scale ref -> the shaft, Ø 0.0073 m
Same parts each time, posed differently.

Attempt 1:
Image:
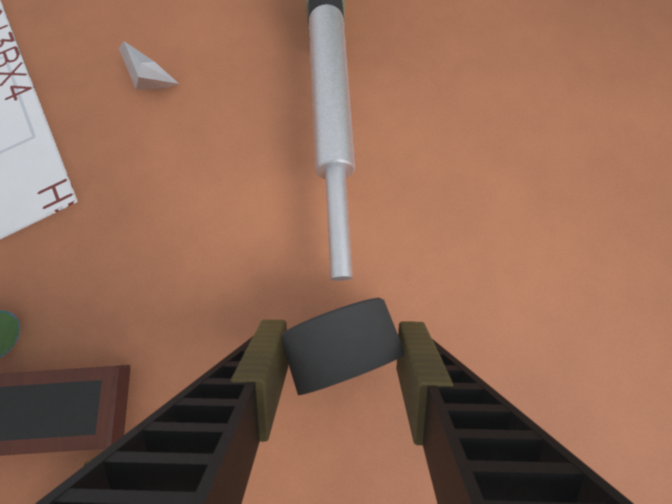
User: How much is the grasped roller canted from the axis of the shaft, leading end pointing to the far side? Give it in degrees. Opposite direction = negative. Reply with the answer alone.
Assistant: 1

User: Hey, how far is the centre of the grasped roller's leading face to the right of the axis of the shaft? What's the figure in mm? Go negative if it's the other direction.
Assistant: -3.7

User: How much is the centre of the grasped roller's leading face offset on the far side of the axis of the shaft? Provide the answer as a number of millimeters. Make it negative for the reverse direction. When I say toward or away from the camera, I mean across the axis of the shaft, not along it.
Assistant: 0.7

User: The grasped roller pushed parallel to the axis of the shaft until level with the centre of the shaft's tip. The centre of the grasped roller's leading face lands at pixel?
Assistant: [330, 279]

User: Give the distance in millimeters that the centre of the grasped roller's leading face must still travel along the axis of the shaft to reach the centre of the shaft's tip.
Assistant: 12.3 mm

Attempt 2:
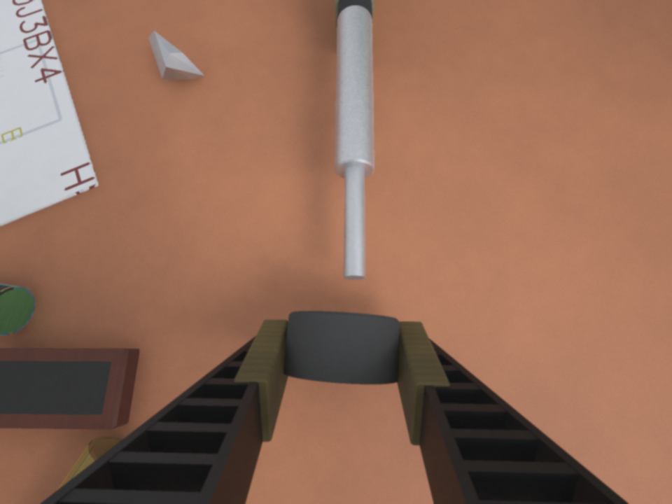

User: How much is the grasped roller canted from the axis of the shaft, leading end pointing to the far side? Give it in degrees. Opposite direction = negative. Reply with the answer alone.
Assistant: -2

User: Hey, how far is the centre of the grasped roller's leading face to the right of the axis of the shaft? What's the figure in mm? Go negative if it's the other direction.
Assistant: -3.4

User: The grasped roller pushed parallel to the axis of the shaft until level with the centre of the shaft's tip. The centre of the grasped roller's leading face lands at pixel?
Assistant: [344, 277]

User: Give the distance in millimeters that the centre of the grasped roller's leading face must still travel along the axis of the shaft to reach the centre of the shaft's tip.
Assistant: 12.5 mm

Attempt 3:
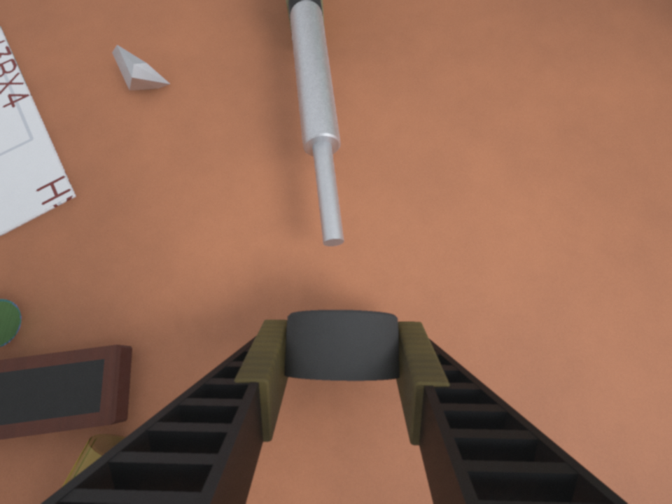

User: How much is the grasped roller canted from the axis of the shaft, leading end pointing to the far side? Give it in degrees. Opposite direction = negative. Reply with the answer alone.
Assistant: -3

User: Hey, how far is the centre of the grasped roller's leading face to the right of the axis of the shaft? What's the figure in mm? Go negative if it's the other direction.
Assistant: 0.0

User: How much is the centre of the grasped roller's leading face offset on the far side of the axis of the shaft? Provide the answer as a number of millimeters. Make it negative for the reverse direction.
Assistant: -0.1

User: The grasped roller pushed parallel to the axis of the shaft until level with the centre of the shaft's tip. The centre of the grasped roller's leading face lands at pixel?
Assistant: [333, 242]

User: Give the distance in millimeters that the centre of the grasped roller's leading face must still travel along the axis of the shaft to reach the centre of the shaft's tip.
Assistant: 25.3 mm

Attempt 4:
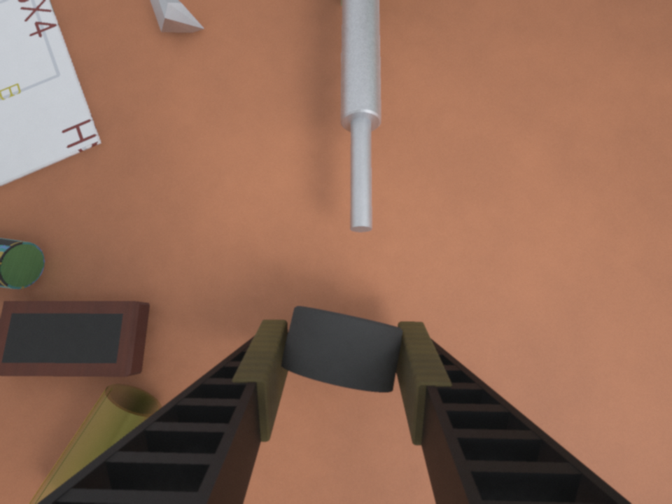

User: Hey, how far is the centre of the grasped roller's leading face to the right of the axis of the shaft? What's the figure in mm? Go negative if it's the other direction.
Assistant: -4.1

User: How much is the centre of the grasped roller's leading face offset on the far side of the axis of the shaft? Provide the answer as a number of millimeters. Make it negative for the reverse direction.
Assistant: 1.3

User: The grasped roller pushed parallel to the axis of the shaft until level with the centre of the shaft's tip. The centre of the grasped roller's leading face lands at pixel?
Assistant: [348, 230]

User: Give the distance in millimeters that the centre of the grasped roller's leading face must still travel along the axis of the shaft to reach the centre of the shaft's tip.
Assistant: 28.8 mm

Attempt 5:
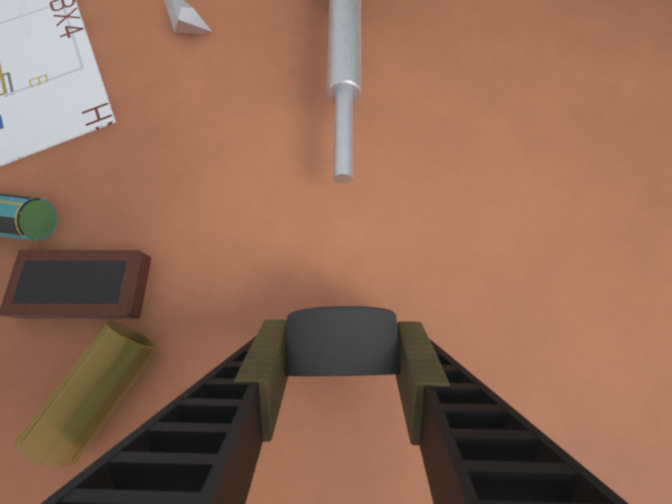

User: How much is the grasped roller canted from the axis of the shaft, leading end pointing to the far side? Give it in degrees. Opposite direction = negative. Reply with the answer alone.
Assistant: 0

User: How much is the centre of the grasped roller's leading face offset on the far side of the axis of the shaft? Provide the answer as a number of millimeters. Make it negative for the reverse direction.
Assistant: -2.5

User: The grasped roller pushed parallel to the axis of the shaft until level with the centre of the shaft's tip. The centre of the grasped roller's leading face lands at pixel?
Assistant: [342, 175]

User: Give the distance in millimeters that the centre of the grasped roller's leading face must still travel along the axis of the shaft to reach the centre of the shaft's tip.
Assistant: 51.2 mm

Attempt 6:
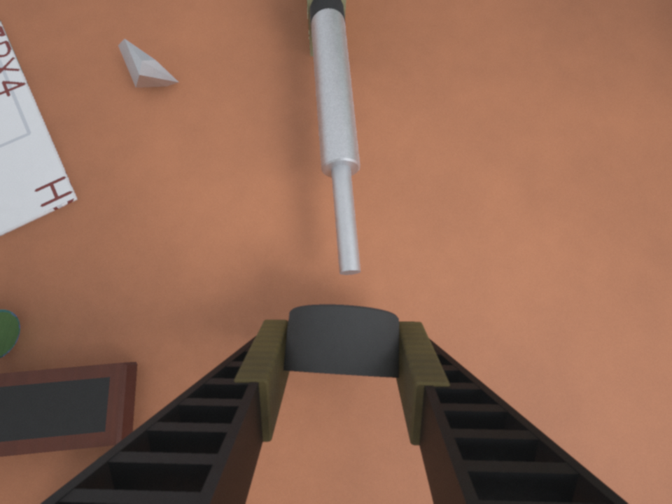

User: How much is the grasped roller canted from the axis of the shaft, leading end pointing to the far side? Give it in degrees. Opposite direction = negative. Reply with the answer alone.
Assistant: 4

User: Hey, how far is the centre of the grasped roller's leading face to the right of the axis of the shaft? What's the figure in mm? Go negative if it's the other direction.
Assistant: -3.2

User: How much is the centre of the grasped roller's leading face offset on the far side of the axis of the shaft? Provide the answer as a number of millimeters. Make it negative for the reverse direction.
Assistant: -2.8

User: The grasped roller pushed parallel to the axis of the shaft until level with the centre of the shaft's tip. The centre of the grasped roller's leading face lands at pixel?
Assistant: [340, 271]

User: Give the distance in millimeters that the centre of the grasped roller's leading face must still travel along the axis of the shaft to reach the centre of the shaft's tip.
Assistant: 14.2 mm

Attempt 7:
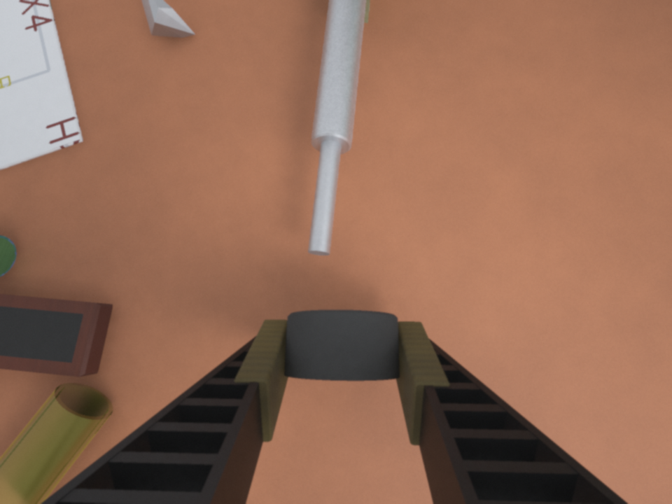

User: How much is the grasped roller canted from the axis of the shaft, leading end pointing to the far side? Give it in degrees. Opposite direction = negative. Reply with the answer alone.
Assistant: 4

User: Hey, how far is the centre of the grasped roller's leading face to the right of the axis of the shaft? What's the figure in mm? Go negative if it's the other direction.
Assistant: 9.8

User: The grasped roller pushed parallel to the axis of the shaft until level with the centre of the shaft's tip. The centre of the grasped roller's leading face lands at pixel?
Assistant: [348, 256]

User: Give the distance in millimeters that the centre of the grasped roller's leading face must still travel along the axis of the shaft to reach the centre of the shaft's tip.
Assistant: 19.5 mm

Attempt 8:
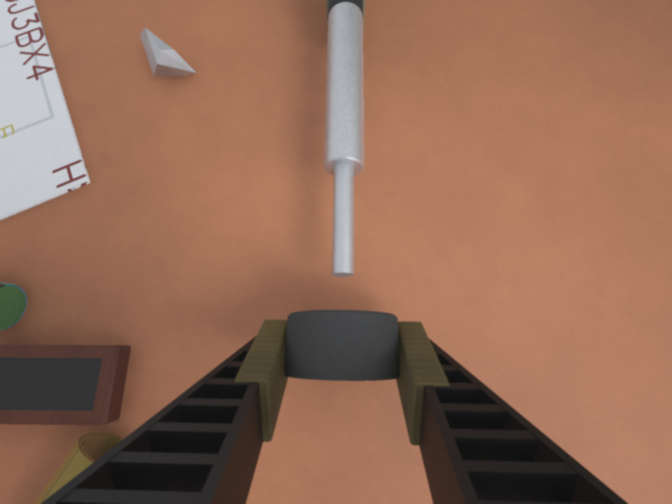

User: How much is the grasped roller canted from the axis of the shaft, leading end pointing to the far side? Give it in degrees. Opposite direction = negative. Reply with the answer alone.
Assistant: 0

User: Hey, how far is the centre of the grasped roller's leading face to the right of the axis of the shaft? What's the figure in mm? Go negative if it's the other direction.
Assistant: 0.0

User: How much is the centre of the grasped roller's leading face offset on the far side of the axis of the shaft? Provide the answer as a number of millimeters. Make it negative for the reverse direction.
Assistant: 0.0

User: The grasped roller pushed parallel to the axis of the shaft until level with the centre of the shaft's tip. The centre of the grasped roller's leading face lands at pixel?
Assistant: [342, 274]

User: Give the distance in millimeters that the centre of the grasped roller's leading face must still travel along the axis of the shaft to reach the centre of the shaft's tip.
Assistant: 13.3 mm
